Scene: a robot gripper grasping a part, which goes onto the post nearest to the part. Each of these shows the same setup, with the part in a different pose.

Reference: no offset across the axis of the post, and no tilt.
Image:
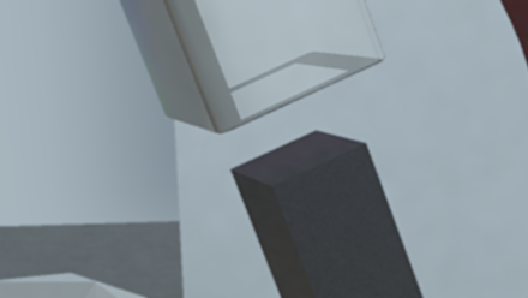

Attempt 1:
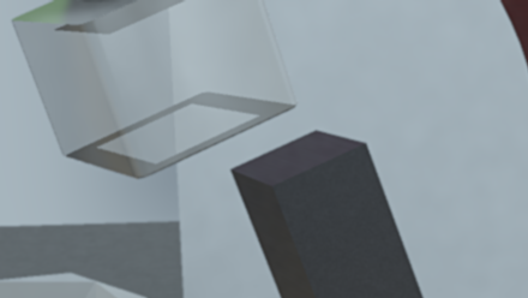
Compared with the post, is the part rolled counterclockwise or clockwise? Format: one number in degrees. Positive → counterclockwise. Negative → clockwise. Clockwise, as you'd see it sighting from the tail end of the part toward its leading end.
8.3

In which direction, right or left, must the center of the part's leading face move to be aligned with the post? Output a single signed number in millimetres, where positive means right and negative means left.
13.4
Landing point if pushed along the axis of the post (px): x=202, y=200
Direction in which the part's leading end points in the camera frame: [0.35, 0.88, 0.32]

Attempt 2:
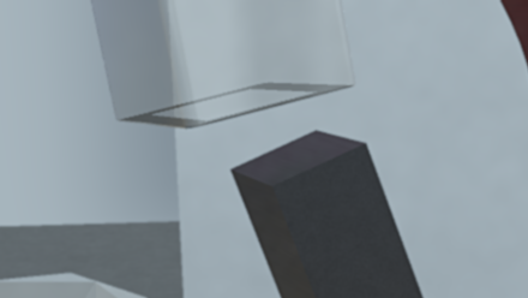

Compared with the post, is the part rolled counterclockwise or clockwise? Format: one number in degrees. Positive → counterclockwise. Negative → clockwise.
6.6

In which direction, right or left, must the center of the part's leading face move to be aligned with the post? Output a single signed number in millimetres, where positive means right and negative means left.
5.4
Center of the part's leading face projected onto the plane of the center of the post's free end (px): x=257, y=174
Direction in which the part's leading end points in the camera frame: [0.22, 0.95, 0.23]

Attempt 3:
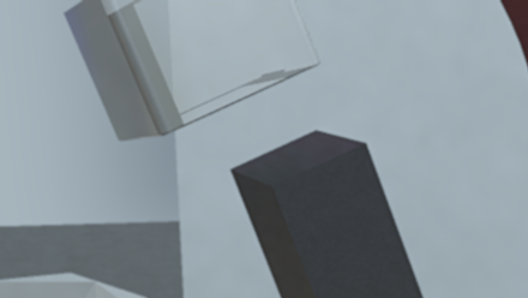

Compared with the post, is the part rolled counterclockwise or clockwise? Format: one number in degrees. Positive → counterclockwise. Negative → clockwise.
2.2

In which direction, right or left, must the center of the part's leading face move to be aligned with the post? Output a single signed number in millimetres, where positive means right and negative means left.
7.5
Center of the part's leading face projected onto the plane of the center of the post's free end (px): x=239, y=167
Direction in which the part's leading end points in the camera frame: [0.41, 0.90, 0.16]

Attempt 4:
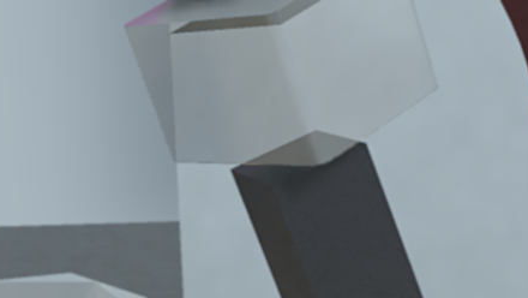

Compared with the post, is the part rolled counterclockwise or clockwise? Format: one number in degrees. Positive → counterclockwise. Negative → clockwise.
24.9

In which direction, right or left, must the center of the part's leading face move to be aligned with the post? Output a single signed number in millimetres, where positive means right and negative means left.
-2.2
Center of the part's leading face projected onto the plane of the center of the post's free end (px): x=310, y=150
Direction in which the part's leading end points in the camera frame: [0.36, 0.86, 0.36]

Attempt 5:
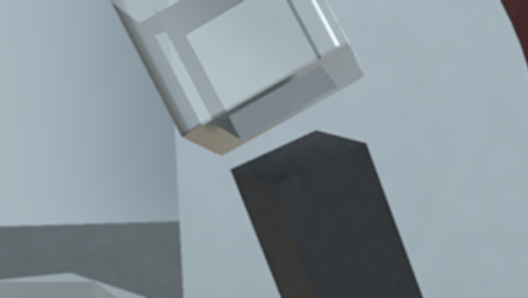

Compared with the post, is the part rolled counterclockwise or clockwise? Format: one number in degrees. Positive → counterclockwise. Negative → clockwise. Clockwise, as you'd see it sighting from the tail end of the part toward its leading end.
-18.1

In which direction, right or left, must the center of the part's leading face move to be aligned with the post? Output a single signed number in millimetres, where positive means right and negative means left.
-0.4
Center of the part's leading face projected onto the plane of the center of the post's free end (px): x=298, y=155
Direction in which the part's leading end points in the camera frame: [0.45, 0.89, -0.10]
